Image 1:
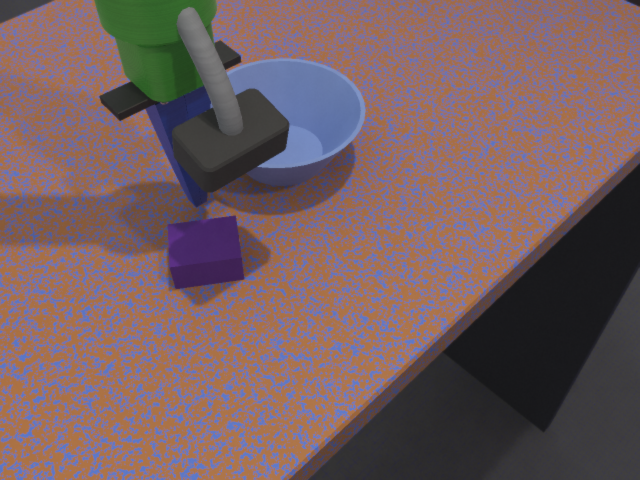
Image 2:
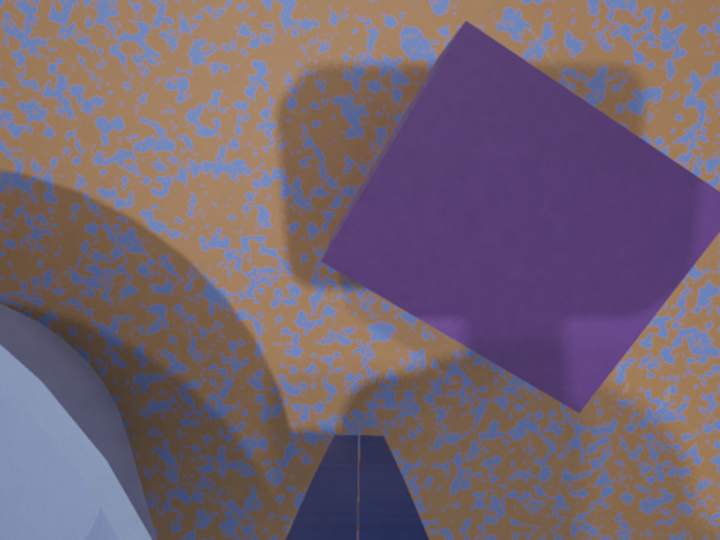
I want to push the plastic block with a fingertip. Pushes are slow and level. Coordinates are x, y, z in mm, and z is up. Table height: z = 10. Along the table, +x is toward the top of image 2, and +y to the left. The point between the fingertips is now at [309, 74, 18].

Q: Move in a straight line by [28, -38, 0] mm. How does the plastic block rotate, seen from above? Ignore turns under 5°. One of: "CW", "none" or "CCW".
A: CCW

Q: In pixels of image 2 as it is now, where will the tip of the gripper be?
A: [562, 317]
